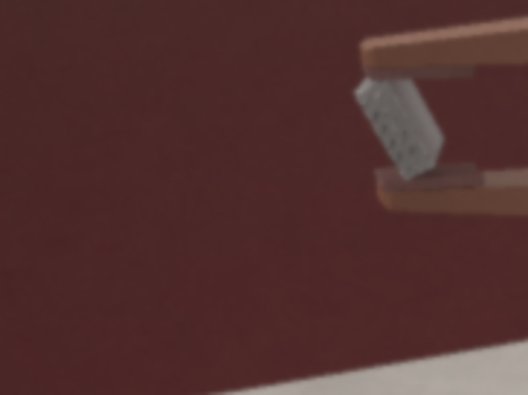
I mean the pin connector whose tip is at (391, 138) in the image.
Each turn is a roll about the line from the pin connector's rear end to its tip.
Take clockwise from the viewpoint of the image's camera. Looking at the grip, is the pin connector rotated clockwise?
no
